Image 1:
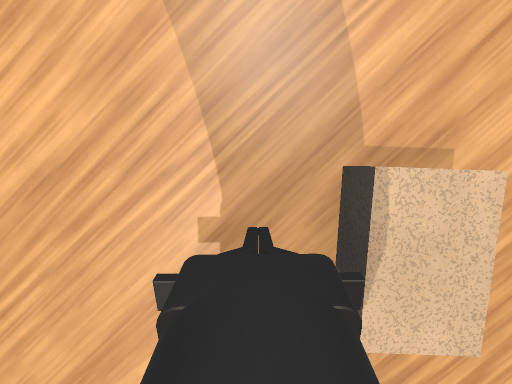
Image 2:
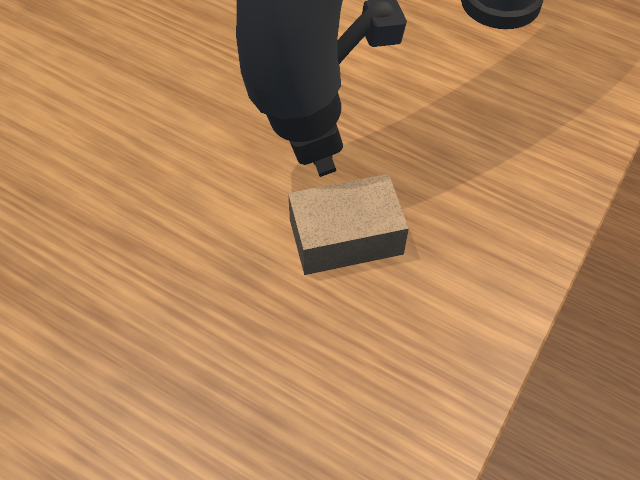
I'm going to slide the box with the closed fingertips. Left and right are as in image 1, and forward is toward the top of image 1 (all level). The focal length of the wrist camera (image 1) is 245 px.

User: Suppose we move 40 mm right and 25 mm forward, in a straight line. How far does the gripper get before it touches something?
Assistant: About 35 mm

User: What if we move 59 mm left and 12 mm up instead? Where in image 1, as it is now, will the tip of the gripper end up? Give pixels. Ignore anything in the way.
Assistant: (154, 243)

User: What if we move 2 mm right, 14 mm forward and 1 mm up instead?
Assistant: (261, 215)

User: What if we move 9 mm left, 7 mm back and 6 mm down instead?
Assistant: (244, 246)
